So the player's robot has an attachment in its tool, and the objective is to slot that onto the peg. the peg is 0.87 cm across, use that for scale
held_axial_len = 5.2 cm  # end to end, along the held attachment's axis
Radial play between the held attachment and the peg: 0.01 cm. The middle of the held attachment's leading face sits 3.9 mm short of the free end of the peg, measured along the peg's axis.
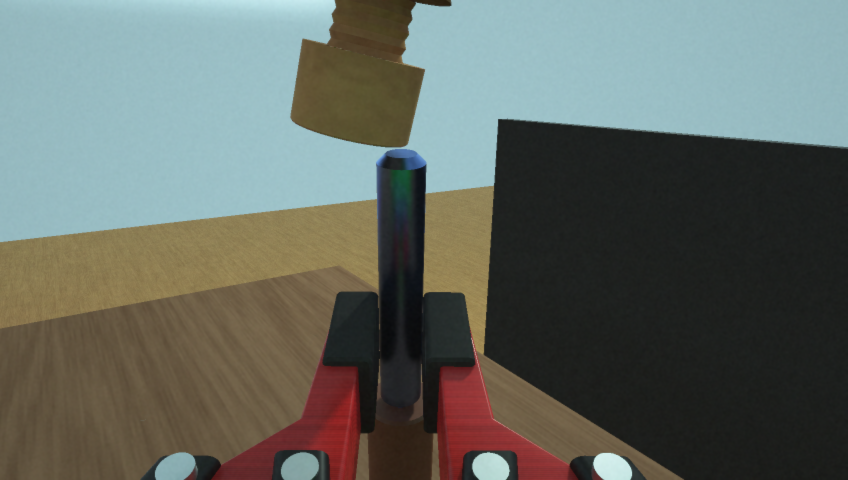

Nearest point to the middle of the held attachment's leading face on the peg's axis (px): (401, 131)
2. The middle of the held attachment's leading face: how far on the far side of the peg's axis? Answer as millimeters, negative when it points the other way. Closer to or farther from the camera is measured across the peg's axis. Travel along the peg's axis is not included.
-0.2
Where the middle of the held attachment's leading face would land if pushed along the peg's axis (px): (351, 154)
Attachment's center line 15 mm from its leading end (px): (368, 37)
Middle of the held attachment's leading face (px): (350, 131)
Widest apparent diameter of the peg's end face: 32 px
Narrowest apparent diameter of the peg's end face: 9 px
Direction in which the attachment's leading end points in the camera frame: [-0.23, 0.92, 0.32]
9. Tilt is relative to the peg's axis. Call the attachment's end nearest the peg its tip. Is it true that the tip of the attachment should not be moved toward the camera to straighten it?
Yes
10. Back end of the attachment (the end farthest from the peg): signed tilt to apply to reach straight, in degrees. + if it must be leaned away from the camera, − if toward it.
-6°
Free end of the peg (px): (401, 153)
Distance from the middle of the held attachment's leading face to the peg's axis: 8.6 mm
